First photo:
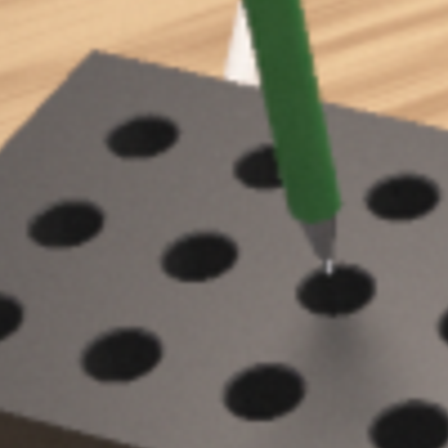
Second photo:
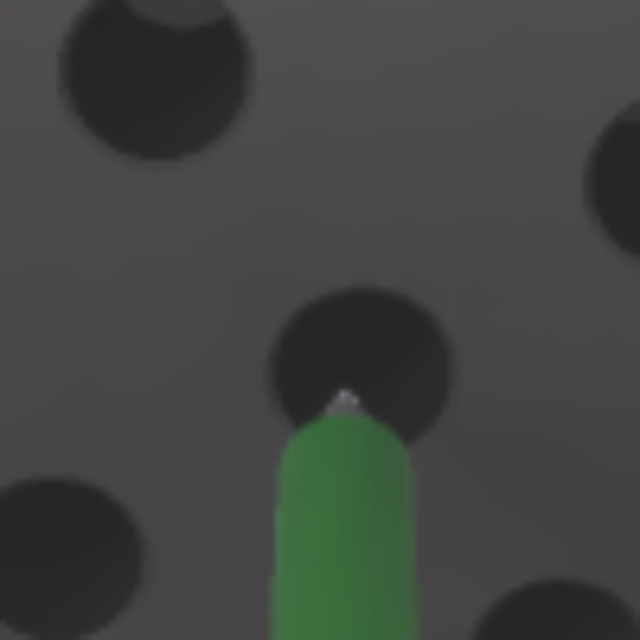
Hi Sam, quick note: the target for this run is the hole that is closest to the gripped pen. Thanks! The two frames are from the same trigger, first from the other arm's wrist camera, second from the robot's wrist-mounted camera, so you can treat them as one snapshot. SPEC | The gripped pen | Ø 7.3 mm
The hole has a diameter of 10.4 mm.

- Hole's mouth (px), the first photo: (336, 289)
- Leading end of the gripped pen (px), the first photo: (328, 272)
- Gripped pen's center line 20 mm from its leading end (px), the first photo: (304, 158)
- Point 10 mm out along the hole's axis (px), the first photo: (325, 234)
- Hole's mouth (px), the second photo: (363, 378)
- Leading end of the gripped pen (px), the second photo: (345, 397)
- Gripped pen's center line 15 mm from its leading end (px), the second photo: (345, 498)
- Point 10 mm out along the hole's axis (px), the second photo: (364, 440)
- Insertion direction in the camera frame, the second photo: [0.00, -0.28, 0.96]
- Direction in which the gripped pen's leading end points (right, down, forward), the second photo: [0.00, -0.29, 0.96]
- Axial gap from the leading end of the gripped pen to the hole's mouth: 2.6 mm
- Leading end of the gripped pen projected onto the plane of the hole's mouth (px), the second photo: (345, 381)
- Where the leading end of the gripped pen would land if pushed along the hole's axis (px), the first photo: (331, 286)

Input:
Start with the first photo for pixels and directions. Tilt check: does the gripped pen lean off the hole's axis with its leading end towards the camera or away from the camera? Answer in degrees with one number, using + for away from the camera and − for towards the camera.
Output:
0

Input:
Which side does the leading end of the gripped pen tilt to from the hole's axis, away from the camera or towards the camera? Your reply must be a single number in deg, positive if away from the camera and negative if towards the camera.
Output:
0

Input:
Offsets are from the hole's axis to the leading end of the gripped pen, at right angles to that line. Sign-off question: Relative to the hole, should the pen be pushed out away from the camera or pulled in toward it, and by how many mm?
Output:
In toward the camera, 0.9 mm
